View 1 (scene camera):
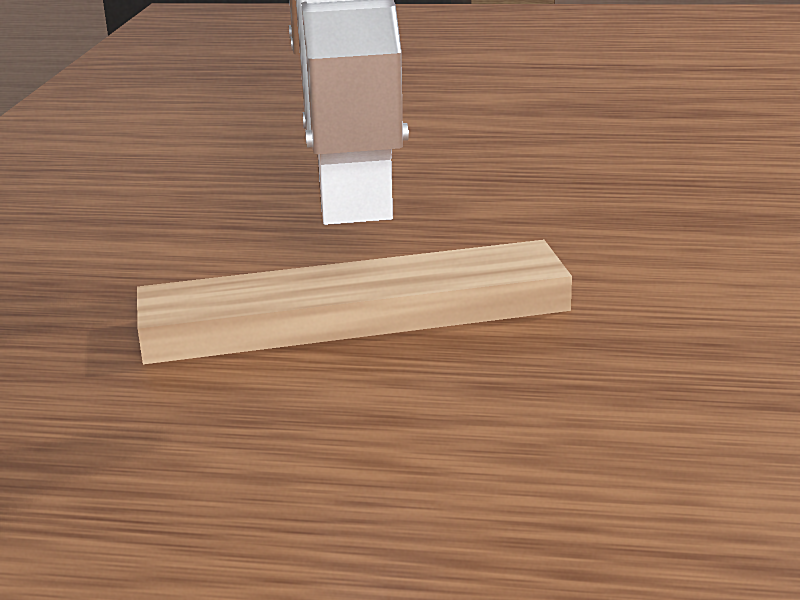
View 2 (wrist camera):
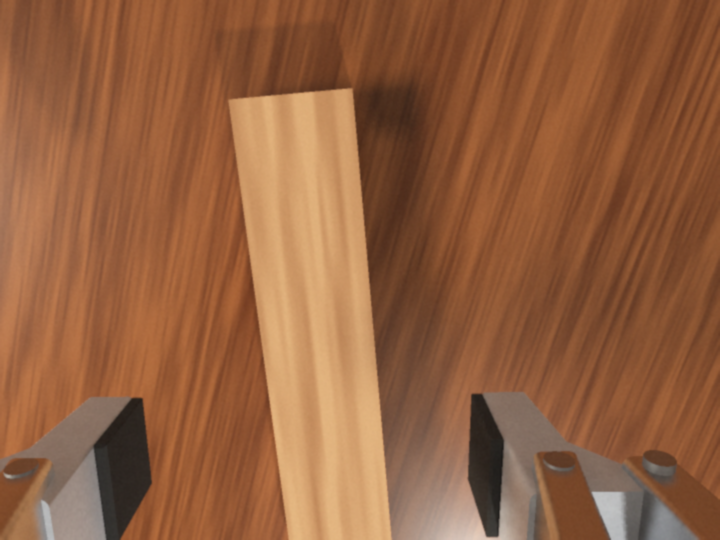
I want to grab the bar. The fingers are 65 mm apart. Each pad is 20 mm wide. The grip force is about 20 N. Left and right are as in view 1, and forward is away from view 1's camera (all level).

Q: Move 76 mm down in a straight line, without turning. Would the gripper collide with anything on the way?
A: Yes.
